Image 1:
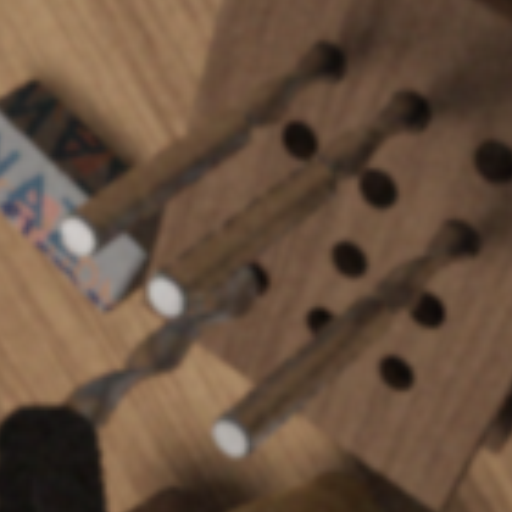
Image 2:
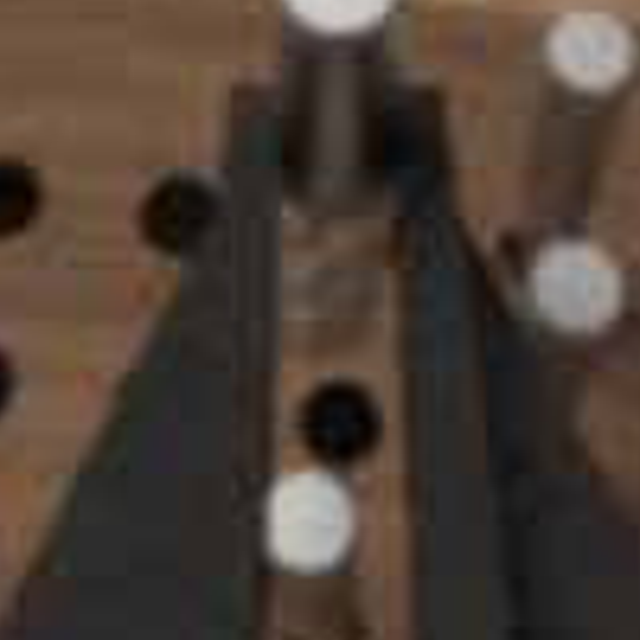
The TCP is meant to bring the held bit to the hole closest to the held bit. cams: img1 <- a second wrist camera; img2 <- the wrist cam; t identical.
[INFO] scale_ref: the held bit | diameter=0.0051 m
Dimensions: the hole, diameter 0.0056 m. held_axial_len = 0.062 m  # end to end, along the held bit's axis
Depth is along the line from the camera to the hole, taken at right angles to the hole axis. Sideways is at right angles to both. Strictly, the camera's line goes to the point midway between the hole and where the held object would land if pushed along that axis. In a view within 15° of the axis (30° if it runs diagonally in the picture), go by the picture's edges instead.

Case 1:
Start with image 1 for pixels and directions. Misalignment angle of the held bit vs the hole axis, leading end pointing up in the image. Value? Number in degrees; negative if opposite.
-0.6

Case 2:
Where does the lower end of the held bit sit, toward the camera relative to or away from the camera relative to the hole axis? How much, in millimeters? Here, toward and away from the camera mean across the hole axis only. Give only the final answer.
Away, 0.5 mm
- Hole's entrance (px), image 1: (378, 189)
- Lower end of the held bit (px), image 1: (248, 285)
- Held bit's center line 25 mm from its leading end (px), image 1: (110, 392)
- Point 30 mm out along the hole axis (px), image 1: (233, 303)
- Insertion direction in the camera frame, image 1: [0.68, -0.53, 0.51]
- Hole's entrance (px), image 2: (340, 423)
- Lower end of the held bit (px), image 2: (334, 329)
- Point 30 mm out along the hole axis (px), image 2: (337, 329)
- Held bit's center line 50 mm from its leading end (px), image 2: (338, 71)
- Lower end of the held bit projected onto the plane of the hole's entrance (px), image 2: (337, 410)
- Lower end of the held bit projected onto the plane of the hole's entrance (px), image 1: (372, 187)
